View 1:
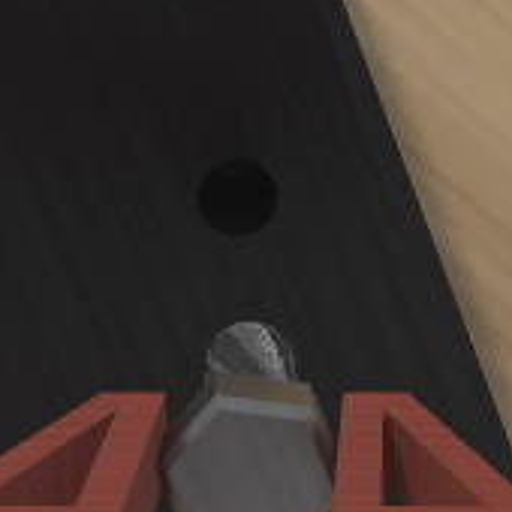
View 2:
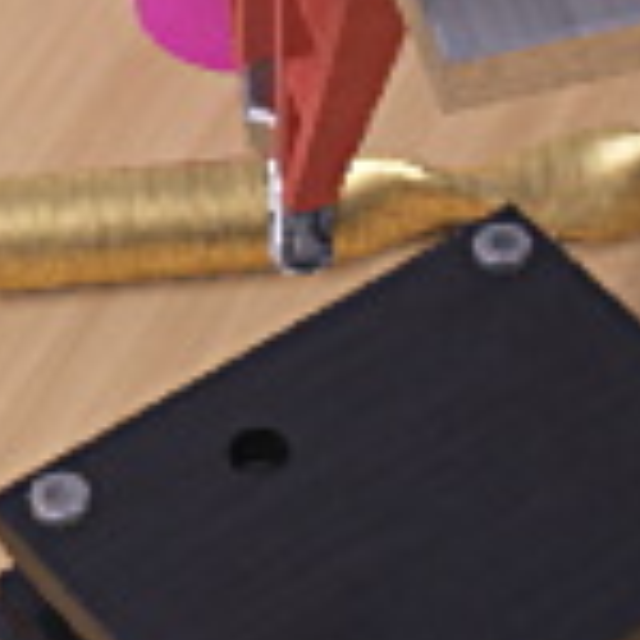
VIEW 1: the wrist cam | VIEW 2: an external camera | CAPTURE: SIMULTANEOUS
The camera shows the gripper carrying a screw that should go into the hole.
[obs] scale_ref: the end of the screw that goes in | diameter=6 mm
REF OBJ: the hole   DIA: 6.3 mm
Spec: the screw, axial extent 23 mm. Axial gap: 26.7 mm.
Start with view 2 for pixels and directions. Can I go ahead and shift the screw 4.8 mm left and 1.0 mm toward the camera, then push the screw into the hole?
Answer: Not yet. Tilt the screw's back end 2° away from the camera, pivoting on its leading end. Then make that move, and slide it straight in.

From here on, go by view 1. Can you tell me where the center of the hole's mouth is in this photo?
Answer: [237, 197]

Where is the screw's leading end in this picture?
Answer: [250, 362]

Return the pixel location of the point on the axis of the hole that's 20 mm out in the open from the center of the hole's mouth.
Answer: [248, 264]

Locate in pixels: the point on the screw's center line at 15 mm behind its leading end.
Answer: [250, 438]

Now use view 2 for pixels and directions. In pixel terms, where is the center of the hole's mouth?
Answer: [259, 451]

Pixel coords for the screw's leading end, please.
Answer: [302, 252]

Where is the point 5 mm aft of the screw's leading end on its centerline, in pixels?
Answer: [300, 216]

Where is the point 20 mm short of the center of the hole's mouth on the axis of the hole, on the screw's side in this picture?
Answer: [252, 311]

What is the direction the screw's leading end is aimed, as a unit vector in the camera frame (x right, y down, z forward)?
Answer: [0.02, 0.63, 0.77]

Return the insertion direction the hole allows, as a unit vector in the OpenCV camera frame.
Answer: [0.01, 0.67, 0.75]

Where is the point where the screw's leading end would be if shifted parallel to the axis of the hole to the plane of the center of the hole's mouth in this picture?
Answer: [307, 442]

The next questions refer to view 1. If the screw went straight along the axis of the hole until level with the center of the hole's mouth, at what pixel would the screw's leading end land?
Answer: [235, 257]

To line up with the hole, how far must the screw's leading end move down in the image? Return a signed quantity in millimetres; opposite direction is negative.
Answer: -4.8

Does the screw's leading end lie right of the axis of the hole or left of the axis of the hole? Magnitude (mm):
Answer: 0.3 mm left
